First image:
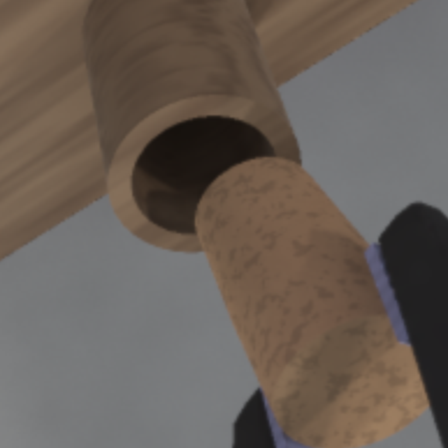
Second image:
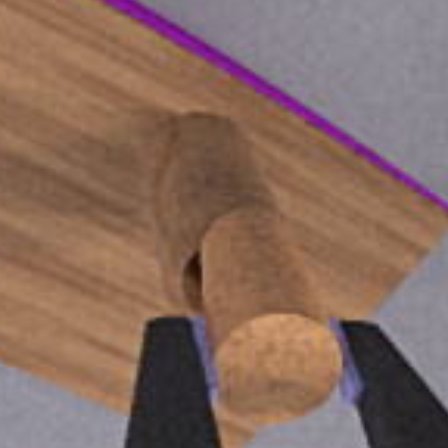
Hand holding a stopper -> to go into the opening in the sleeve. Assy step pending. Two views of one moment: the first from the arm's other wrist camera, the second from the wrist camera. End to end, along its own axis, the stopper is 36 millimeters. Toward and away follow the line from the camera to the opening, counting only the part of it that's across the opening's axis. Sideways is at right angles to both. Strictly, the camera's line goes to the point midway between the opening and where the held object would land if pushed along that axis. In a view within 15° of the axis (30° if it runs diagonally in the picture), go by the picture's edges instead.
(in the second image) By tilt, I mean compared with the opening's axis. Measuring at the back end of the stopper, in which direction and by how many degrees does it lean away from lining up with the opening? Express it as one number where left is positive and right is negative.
+2°
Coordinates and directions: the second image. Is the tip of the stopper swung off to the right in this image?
Yes.
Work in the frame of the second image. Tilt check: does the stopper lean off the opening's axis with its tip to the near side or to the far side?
far side
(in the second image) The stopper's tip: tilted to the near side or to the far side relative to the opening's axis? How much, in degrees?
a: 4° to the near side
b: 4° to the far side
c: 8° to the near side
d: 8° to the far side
d
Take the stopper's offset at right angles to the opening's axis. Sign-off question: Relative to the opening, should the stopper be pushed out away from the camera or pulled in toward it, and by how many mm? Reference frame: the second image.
Out away from the camera, 7 mm
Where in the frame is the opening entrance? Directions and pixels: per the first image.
(203,177)
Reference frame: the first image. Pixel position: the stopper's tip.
(255,210)
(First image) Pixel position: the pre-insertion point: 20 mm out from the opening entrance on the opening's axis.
(229,272)
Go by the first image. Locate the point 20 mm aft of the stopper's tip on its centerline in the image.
(309,301)
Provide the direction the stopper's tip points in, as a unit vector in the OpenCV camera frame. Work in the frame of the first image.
[-0.11, -0.61, 0.78]
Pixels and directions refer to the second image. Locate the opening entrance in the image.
(232,278)
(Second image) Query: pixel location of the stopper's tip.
(246,250)
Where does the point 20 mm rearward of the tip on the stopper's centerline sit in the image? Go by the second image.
(262,312)
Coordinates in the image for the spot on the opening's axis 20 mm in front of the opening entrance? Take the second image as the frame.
(255,352)
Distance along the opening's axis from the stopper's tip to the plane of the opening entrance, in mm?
2 mm
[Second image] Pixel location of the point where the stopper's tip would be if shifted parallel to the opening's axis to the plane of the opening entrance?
(244,242)
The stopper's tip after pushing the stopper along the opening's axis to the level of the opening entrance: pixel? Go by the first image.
(252,200)
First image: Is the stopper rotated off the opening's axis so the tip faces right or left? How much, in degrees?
8° left
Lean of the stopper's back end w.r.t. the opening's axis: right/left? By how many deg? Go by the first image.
8° right
